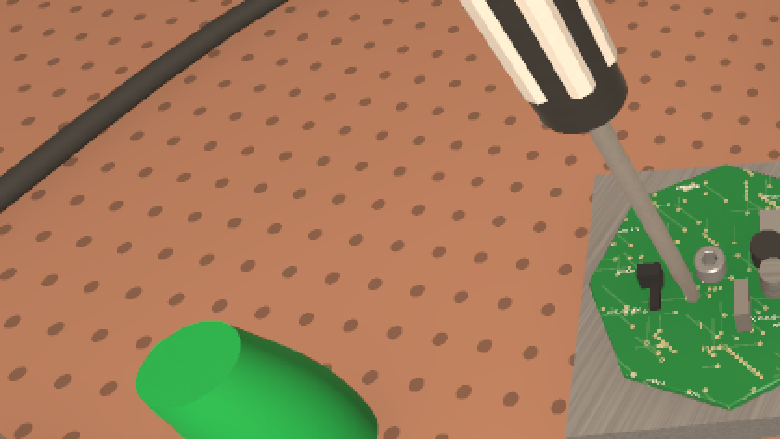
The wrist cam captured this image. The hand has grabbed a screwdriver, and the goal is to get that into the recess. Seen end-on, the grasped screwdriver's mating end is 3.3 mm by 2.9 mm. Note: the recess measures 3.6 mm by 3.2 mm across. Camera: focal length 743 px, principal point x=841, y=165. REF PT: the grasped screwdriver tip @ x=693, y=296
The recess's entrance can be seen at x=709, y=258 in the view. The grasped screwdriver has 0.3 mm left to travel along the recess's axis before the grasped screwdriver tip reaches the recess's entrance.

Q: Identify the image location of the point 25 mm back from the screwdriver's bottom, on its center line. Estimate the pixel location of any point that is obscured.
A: x=662, y=241
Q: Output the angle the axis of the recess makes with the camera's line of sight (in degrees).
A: 31
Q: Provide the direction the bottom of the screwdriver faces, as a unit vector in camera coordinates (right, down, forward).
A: [0.06, 0.55, 0.83]
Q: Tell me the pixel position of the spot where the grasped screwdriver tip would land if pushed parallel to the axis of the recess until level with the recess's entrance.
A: x=693, y=297
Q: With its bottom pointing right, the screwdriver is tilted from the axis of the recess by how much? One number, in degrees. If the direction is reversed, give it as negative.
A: 6
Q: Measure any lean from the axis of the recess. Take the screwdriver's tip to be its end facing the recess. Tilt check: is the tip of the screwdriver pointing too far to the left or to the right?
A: right
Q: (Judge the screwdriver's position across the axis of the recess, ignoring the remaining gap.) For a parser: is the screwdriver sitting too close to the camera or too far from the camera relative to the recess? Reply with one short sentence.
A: It is too close to the camera.
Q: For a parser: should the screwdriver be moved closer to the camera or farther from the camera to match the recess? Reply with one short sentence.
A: It should be moved farther from the camera.
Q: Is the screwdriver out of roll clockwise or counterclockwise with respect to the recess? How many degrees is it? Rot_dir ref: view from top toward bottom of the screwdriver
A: Unclear from this view: somewhere between 26° clockwise and 8° counterclockwise. I'd look again from closer, or from another side.
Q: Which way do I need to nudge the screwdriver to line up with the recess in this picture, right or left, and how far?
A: Right, 5 mm
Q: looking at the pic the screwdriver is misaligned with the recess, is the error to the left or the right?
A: to the left
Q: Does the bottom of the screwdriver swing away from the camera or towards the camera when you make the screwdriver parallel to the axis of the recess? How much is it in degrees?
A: 2° towards
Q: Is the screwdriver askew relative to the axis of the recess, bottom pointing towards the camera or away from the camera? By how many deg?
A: 2° away
